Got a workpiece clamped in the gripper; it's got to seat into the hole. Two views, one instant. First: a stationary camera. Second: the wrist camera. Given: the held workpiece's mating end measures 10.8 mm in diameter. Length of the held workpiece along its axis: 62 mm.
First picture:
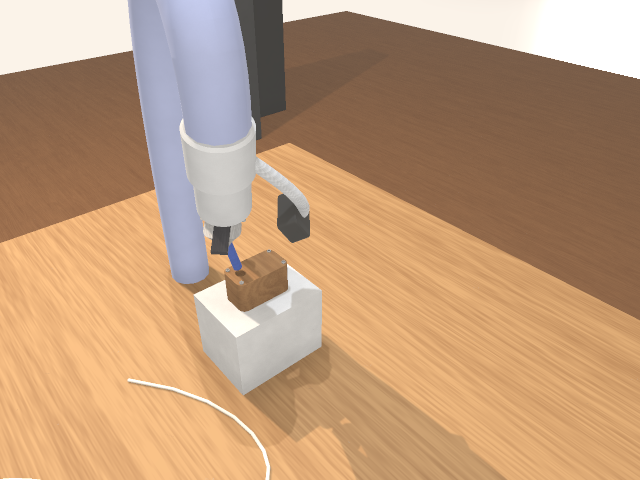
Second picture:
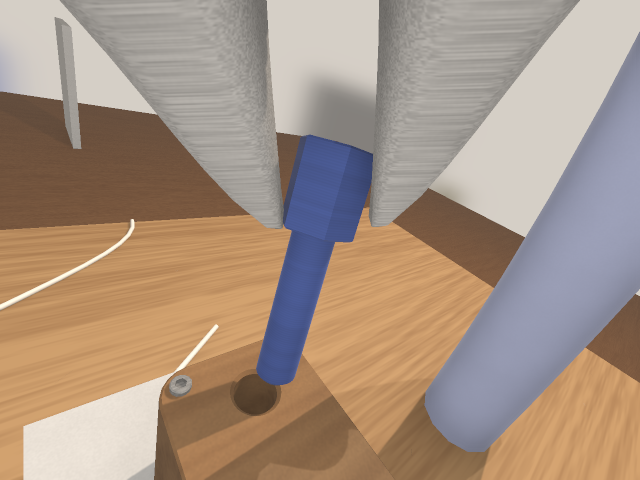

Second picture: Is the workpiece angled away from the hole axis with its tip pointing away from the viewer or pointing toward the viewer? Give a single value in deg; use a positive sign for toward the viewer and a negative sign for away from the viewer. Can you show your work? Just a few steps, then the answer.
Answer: If it were straight, the workpiece would be seen about 38° from end-on
It's seen about 51° from end-on
Its rear end leans 51 - 38 = 13° away from the viewer, so its tip points toward the viewer
So: 13
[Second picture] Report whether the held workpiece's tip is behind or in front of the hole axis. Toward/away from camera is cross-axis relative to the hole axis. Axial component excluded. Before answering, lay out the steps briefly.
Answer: The second picture: tip at (274, 374), hole at (256, 390)
The first picture: tip at (238, 268), hole at (240, 272)
Let g be the gap along the axis, d the offset away from the second picture's camera, and s the offset to the right in the second picture
s ≈ 3.5 mm
In the second picture it looks 4.8 mm out along the axis: 0.57 g + 0.82 d - 0.03 s = 4.8
In the first picture it looks 5.6 mm out along the axis: 0.79 g + 0.16 d + 0.59 s = 5.6
Solving: g = 3.8 mm, d = 3.3 mm
So: Behind
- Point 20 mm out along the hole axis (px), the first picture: (239, 259)
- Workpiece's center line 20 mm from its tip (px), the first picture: (232, 255)
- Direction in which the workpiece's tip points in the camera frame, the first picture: [0.23, 0.79, 0.56]
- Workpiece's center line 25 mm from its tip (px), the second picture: (297, 292)
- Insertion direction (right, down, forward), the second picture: [-0.28, 0.85, 0.46]
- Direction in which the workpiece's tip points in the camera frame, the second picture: [-0.27, 0.93, 0.23]
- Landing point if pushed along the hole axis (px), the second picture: (271, 383)
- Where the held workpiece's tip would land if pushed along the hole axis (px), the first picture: (238, 271)
